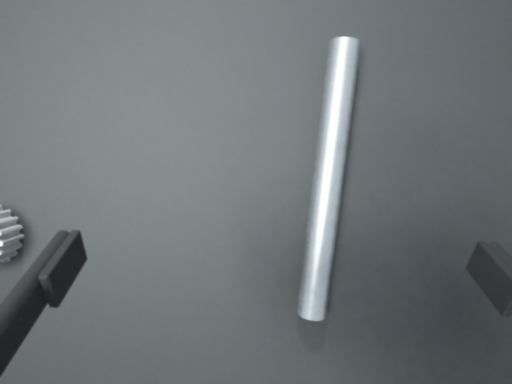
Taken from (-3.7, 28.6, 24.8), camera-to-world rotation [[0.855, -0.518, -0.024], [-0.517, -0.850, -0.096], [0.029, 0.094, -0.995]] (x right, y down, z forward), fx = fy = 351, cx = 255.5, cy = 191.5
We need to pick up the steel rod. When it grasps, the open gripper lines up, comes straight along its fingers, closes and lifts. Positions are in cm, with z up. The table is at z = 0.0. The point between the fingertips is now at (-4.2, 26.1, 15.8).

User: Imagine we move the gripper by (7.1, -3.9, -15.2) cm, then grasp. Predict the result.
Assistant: It's held firmly, and lifts cleanly.

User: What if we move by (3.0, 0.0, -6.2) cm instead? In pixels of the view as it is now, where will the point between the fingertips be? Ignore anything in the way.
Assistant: (325, 177)

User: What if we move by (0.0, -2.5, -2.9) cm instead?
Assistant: (309, 287)
